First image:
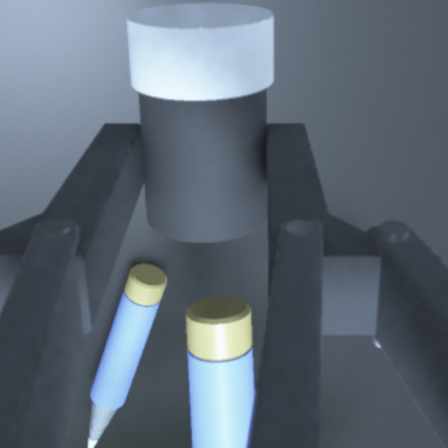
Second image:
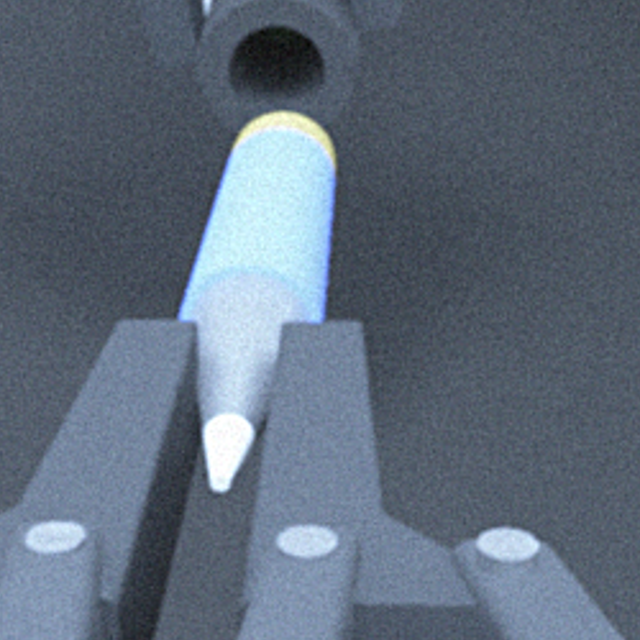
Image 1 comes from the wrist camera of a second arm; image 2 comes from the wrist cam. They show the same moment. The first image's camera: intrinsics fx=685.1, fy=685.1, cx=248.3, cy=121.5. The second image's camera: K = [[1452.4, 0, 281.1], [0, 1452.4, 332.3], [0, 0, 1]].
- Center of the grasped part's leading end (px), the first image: (218, 307)
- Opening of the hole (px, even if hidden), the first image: (207, 214)
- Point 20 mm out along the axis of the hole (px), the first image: (209, 284)
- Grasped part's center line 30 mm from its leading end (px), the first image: (222, 413)
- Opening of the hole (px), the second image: (276, 71)
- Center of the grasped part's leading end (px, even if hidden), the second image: (283, 162)
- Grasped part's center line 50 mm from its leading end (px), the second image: (263, 263)
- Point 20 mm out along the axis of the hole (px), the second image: (271, 119)
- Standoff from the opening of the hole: 29.2 mm
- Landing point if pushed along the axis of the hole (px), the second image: (290, 88)
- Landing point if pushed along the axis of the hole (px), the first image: (215, 207)
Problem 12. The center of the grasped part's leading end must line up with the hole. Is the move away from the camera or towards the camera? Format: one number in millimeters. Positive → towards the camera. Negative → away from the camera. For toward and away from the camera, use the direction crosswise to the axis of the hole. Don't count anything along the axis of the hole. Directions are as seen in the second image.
3.1
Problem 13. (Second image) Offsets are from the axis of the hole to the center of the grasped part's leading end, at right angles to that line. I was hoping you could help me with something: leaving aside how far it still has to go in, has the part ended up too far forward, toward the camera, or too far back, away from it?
back
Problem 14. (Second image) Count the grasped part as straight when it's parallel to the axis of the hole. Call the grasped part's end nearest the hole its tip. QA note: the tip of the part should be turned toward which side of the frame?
Left
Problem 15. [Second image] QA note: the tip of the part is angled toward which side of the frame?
Right
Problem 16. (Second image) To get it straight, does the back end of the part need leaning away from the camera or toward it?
Away from the camera
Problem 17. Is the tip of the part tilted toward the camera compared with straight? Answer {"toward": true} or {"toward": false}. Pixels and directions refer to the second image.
{"toward": false}
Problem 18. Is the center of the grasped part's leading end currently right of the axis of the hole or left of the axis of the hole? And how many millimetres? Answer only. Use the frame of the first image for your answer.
Right, 2.1 mm
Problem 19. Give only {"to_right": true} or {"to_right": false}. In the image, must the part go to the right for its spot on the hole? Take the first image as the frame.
{"to_right": false}
